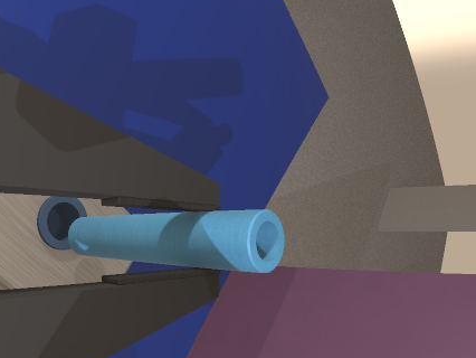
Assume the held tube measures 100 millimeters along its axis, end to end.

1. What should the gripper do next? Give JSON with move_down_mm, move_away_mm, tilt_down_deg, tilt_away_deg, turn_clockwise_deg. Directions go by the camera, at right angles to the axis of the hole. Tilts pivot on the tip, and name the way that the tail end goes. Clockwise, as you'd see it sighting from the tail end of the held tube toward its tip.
{"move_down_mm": -6.7, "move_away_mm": -7.4, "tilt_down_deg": -1, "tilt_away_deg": -3, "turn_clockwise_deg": 0}

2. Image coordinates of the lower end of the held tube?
(84, 236)

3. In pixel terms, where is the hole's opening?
(64, 221)

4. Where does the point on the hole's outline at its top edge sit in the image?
(63, 202)

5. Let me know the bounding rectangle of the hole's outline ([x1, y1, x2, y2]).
[47, 202, 80, 241]

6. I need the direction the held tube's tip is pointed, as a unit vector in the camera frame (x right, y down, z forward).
[-0.88, -0.01, 0.48]

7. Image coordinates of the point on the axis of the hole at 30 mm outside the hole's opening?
(92, 219)

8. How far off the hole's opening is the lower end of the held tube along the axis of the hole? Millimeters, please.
6.3 mm

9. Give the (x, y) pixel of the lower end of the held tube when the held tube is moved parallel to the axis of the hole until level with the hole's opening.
(78, 236)

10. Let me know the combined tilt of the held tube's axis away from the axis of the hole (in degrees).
3°
